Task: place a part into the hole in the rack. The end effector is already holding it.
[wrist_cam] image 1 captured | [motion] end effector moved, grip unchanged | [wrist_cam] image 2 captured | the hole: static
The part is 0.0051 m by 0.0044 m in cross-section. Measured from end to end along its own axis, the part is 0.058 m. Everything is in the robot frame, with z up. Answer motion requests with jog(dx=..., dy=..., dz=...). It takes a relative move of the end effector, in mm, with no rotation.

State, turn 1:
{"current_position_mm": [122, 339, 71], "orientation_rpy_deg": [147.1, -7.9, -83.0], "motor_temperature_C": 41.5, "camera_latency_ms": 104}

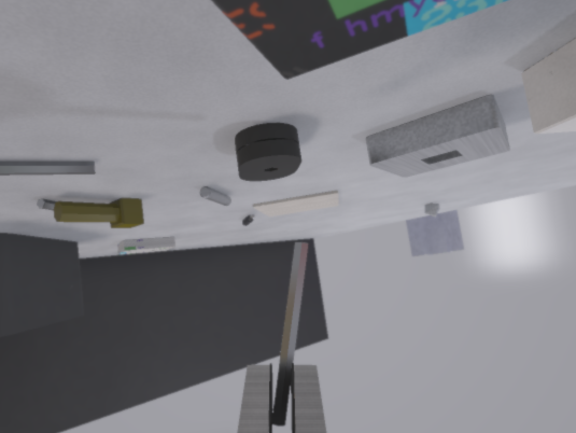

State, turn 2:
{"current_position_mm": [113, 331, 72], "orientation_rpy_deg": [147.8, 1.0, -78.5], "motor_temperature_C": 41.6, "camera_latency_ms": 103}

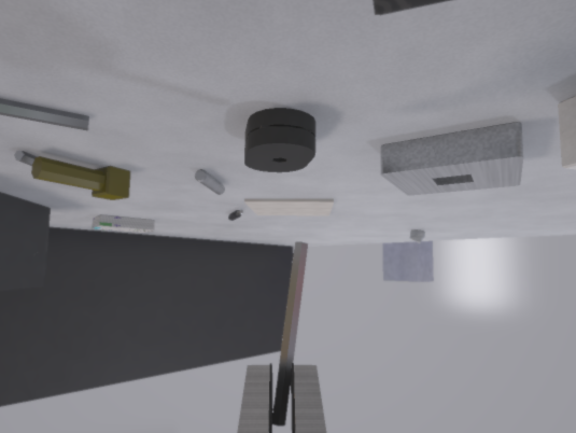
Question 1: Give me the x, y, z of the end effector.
[113, 331, 72]

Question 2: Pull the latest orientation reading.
[147.8, 1.0, -78.5]

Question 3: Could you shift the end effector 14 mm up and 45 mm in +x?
jog(dx=45, dy=0, dz=14)

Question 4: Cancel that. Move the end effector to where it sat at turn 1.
jog(dx=9, dy=8, dz=-1)
